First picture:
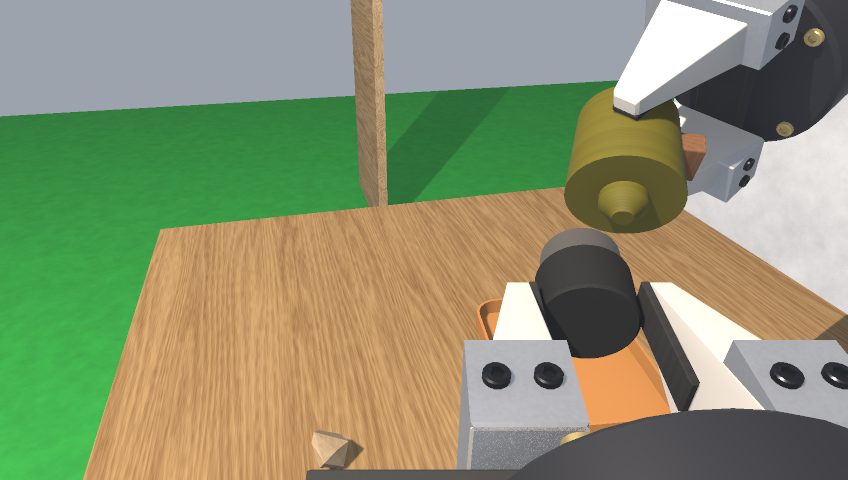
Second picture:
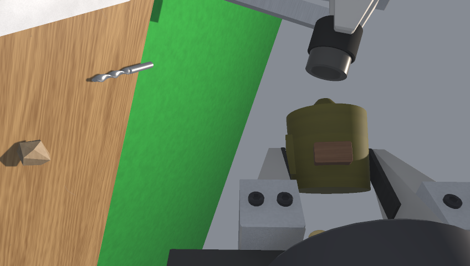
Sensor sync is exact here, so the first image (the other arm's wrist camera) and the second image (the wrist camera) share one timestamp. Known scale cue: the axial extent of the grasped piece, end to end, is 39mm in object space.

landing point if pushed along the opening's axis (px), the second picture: [334, 64]
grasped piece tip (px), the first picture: [622, 218]
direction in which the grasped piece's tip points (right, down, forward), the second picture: [0.02, -0.96, 0.27]
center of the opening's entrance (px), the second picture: [325, 72]
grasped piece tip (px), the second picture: [324, 100]
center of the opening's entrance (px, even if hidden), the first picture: [579, 259]
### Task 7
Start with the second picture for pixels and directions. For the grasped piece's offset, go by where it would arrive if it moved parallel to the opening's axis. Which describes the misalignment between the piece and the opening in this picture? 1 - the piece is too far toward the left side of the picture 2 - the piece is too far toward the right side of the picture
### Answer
2
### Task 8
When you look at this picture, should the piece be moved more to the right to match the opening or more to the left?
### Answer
left
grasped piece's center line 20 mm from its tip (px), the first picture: [625, 166]
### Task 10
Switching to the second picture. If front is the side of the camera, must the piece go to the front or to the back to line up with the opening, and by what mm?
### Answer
To the back, 13 mm.
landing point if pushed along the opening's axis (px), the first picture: [632, 255]
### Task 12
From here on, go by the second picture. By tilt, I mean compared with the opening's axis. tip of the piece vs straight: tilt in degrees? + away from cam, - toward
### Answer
+6°
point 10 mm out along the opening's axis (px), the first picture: [576, 237]
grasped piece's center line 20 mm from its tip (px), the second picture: [327, 145]
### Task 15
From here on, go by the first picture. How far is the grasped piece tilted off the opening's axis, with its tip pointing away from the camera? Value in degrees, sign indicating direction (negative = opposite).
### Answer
15
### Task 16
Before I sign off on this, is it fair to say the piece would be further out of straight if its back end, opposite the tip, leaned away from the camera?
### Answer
No
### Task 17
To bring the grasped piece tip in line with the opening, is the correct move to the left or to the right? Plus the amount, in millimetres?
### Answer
left, 13 mm
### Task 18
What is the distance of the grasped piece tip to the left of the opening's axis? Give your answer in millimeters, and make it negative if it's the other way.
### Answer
-13
